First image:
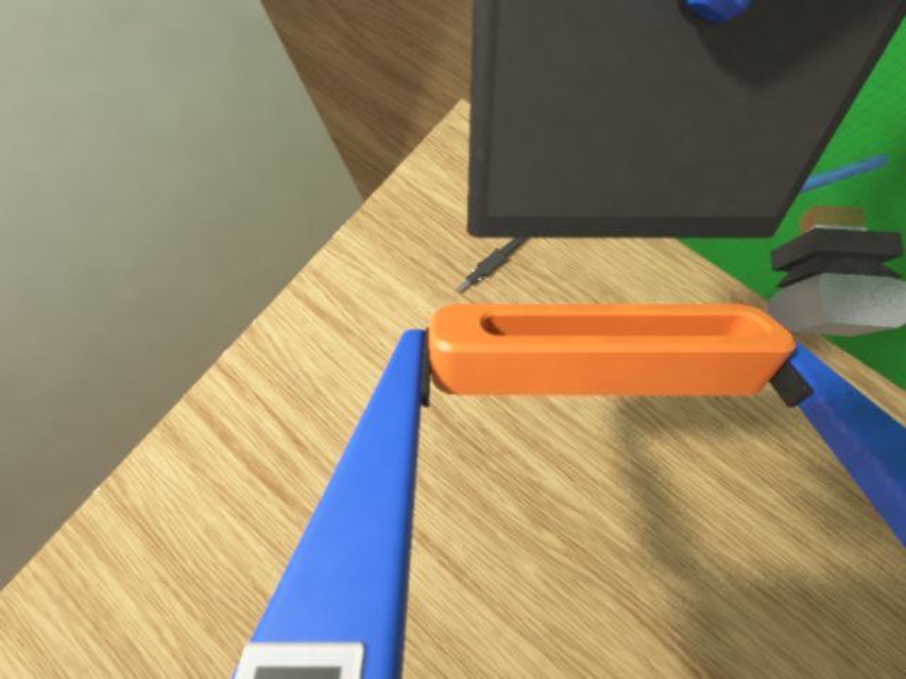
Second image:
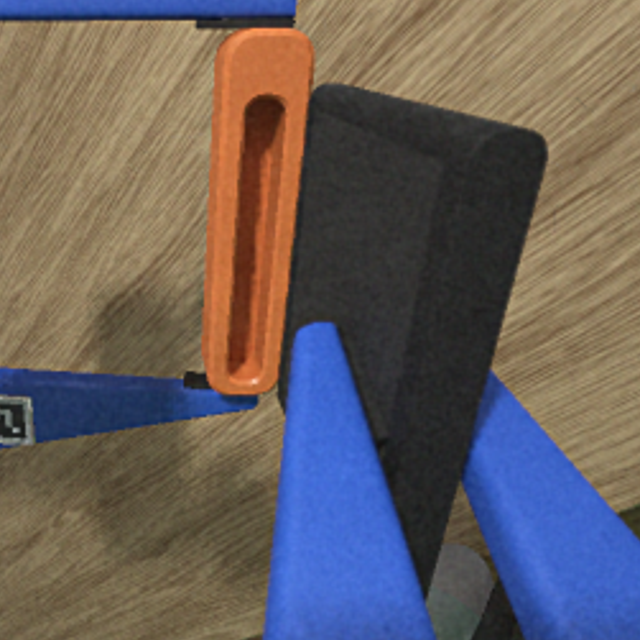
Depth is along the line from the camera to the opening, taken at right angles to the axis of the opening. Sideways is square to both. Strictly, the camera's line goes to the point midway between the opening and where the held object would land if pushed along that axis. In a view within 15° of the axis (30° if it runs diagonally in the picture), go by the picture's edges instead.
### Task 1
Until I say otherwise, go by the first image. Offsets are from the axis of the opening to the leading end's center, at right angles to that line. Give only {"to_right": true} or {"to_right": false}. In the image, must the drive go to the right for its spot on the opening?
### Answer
{"to_right": true}
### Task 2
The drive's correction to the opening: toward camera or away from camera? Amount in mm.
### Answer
Toward camera, 4.0 mm.
